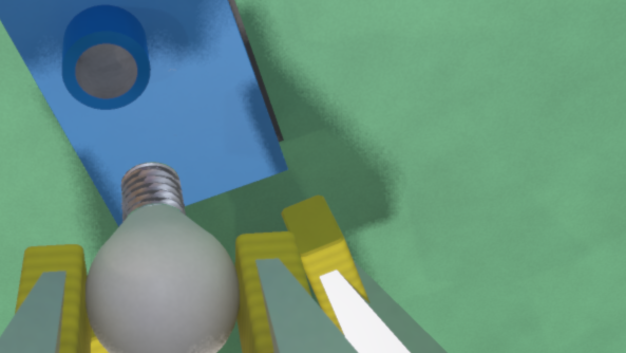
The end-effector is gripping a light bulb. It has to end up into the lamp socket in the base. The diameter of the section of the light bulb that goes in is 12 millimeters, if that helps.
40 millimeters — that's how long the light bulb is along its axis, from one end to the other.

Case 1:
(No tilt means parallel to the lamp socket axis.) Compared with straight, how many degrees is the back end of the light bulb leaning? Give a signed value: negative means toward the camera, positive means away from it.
+7°
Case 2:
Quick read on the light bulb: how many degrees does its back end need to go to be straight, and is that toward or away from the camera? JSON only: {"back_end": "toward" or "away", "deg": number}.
{"back_end": "toward", "deg": 7}
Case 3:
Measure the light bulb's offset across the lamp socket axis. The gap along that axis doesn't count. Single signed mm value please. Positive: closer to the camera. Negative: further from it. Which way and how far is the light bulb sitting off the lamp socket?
-13
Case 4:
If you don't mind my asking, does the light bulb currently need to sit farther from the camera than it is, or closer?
closer
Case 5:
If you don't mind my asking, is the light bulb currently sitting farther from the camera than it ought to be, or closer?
farther
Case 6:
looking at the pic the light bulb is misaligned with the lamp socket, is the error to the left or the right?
to the right
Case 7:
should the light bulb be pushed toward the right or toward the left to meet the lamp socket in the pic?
toward the left
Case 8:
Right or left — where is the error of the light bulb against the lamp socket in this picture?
Right
